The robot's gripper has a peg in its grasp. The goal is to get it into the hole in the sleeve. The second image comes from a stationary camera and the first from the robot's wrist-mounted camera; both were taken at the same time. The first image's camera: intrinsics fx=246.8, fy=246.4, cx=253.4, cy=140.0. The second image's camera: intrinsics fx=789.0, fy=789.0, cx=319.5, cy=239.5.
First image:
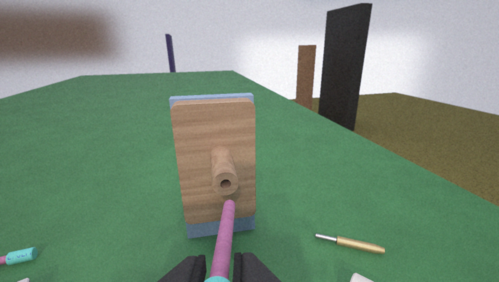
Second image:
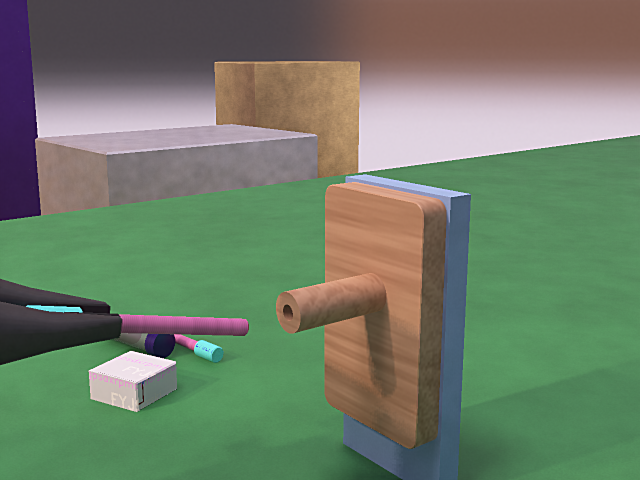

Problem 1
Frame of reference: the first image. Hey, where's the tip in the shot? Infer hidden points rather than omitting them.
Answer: [229, 204]

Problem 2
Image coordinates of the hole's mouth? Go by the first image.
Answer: [225, 184]

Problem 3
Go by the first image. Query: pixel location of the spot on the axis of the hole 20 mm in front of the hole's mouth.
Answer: [229, 204]

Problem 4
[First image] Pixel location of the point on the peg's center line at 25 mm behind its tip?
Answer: [225, 230]

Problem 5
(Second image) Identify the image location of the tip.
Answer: [246, 327]

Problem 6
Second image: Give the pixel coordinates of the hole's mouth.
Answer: [287, 312]

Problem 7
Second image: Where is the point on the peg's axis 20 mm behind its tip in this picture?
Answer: [192, 325]

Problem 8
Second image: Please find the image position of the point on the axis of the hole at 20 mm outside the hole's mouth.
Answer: [240, 324]

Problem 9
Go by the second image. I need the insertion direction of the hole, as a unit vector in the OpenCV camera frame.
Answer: [0.79, -0.14, 0.59]

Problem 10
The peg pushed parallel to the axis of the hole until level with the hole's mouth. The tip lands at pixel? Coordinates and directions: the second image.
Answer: [288, 317]

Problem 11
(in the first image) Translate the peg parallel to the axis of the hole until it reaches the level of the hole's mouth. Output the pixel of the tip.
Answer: [226, 186]

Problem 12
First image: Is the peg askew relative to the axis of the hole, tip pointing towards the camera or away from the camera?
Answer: away

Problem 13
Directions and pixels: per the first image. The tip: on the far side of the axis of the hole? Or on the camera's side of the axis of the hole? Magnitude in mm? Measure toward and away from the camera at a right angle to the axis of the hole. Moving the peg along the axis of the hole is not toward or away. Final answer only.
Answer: 2 mm to the far side

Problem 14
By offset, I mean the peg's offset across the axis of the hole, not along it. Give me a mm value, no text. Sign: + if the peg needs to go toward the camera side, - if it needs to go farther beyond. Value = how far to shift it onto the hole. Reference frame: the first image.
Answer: 2
